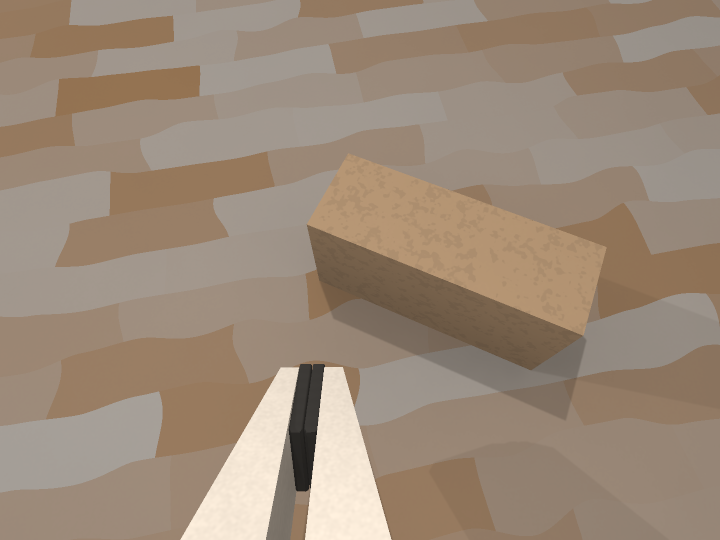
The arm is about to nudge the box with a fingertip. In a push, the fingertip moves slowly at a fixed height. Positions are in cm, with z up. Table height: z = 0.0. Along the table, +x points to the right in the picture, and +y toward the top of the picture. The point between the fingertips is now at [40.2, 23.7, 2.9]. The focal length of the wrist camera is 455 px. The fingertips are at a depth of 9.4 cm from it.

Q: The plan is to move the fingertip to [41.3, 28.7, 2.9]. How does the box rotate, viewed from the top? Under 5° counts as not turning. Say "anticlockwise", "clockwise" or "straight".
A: clockwise

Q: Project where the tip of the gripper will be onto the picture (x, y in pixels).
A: [366, 190]

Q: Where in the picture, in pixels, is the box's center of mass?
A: [443, 266]

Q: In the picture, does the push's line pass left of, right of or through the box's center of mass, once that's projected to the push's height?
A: Left of it
